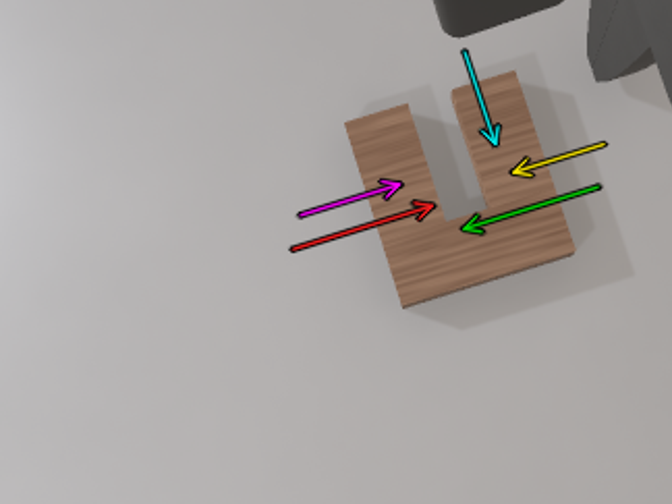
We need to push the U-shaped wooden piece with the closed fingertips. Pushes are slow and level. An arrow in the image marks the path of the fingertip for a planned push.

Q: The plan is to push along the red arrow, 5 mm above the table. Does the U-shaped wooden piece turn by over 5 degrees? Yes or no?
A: No

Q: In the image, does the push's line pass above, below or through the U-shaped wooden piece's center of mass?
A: Through it

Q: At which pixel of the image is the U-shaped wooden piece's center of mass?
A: (460, 196)

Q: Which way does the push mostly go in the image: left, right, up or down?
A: right

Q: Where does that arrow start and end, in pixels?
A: From (292, 249) to (432, 206)
